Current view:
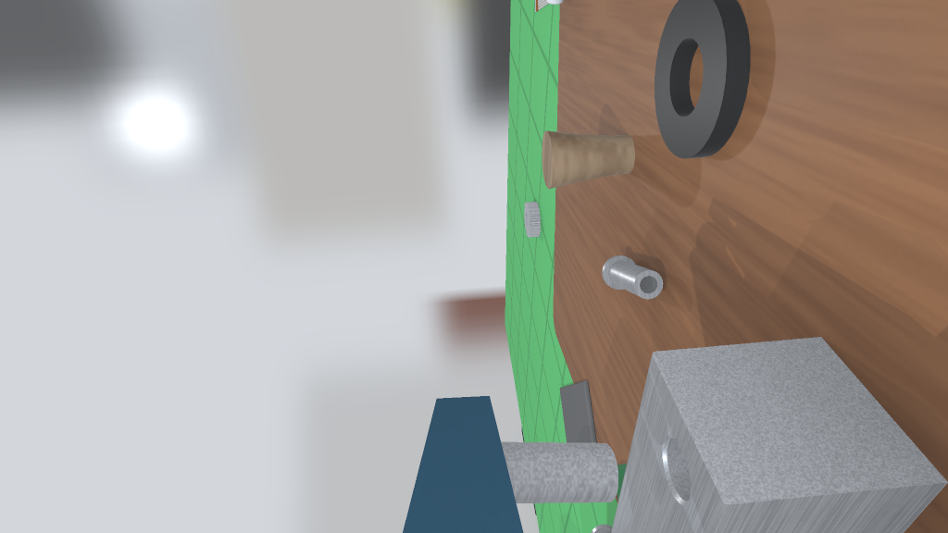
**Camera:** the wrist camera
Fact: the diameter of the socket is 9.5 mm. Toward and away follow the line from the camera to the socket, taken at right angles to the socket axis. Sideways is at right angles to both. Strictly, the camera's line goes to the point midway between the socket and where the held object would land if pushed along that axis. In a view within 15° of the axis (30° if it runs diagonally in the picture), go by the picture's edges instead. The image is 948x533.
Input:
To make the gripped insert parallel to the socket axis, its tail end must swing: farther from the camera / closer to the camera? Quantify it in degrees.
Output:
Farther, 11°

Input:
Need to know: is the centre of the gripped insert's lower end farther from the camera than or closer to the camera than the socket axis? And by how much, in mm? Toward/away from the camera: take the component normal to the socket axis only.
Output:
Closer, 1.5 mm

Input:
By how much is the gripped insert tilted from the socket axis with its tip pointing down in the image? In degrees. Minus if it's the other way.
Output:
5

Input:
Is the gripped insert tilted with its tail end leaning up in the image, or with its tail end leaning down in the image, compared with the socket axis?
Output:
Up

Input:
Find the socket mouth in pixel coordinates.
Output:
(675, 469)

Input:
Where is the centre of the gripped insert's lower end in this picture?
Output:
(606, 472)

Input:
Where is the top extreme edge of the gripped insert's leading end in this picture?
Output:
(603, 443)

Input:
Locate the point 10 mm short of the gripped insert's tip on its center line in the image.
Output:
(545, 472)

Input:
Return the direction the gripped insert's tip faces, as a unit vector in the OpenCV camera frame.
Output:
[0.98, 0.07, 0.18]

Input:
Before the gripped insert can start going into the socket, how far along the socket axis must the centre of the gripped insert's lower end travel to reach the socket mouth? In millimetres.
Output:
11.5 mm

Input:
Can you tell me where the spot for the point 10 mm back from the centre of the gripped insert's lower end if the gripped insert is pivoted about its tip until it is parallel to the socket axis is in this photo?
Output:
(543, 478)

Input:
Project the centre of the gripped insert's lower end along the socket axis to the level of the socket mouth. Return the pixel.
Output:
(678, 465)
